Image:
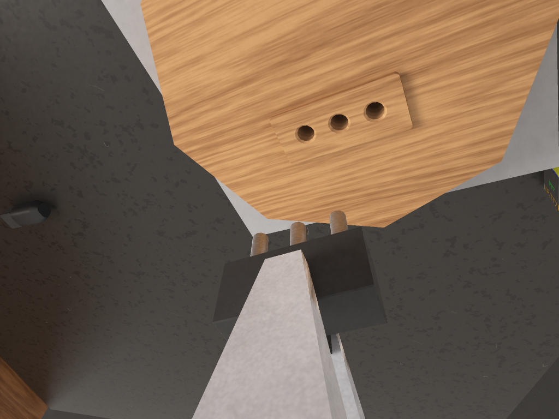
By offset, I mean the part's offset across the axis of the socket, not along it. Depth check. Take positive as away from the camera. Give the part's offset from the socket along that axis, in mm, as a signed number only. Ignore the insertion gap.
+17.3

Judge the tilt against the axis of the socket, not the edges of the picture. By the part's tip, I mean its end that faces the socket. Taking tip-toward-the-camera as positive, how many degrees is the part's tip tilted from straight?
-4 degrees

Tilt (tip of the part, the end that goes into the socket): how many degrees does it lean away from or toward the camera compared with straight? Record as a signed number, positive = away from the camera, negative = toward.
4°

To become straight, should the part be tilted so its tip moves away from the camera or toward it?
It should be tilted so its tip moves toward the camera.

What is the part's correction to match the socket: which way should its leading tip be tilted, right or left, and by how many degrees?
Right, 7 degrees

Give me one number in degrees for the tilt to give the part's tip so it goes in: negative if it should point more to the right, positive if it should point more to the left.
-7°

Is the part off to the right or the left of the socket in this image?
The left

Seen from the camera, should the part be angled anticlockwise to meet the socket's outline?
Yes
